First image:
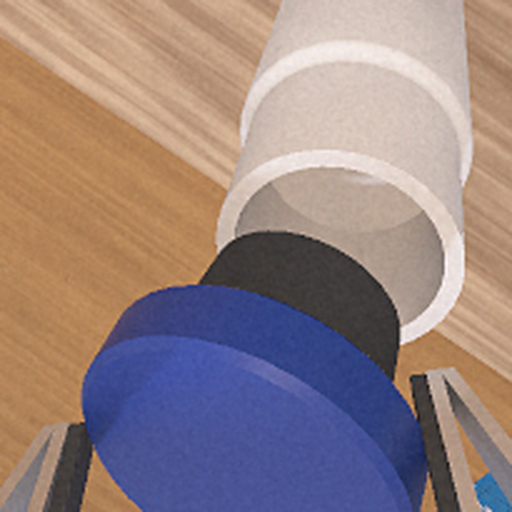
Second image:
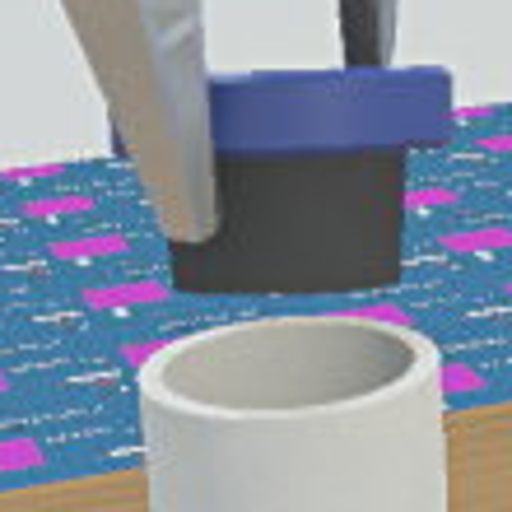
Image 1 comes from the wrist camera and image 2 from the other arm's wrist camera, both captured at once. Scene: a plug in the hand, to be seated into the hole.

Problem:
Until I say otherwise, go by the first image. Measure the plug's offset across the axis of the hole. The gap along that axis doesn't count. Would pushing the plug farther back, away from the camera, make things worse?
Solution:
Yes
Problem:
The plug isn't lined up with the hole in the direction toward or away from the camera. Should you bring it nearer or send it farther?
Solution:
Nearer
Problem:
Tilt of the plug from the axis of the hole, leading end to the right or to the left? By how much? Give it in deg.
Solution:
right, 9.8 deg
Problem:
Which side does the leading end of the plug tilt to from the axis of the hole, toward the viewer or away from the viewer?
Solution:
toward
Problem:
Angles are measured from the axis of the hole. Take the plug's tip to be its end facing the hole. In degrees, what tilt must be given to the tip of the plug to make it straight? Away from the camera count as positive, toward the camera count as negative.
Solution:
+7.0°
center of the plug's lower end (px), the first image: (302, 308)
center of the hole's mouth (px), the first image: (337, 255)
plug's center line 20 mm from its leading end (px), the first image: (245, 446)
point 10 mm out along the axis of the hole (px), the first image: (329, 309)
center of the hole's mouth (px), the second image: (288, 364)
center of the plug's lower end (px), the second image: (287, 284)
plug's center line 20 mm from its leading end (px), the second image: (281, 104)
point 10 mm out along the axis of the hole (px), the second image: (282, 277)
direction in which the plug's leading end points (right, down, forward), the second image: [0.03, 1.00, 0.05]
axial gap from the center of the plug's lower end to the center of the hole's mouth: 8 mm
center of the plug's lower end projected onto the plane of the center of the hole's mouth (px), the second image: (292, 351)
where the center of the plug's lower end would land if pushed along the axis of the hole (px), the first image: (310, 266)
